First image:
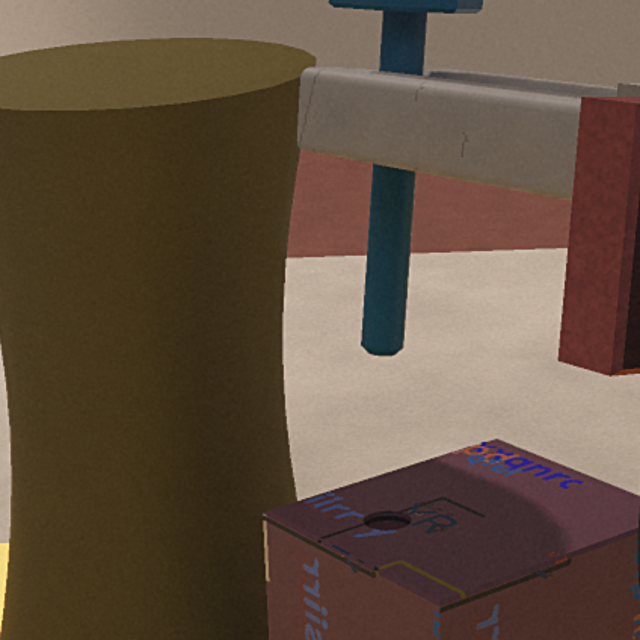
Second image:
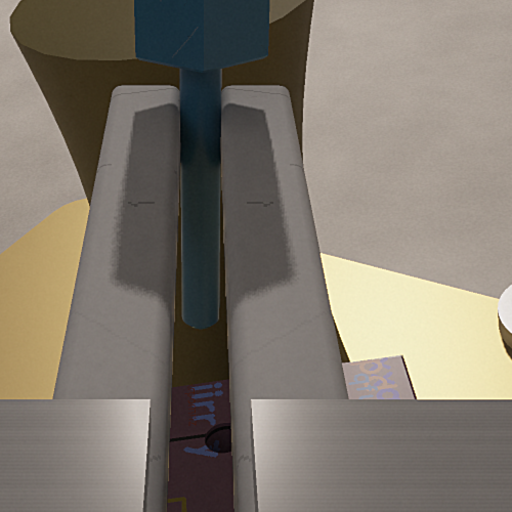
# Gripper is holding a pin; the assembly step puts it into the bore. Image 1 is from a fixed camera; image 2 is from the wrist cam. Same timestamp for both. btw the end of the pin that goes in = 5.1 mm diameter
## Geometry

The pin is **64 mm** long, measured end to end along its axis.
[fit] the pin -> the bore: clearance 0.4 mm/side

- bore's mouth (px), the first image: (387, 520)
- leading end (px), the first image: (381, 353)
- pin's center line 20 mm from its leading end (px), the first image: (393, 186)
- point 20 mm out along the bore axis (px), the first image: (383, 367)
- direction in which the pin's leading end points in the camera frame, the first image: [-0.04, 0.97, 0.22]
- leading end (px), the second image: (200, 321)
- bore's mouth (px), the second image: (224, 437)
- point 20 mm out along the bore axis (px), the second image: (204, 331)
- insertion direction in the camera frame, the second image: [0.15, 0.87, 0.46]
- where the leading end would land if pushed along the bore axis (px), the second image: (222, 438)
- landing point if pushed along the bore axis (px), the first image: (385, 521)
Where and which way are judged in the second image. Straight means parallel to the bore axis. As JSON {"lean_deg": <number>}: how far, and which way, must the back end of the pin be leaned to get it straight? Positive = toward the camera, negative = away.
{"lean_deg": 2}
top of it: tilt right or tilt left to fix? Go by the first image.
left
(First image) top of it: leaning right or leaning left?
right
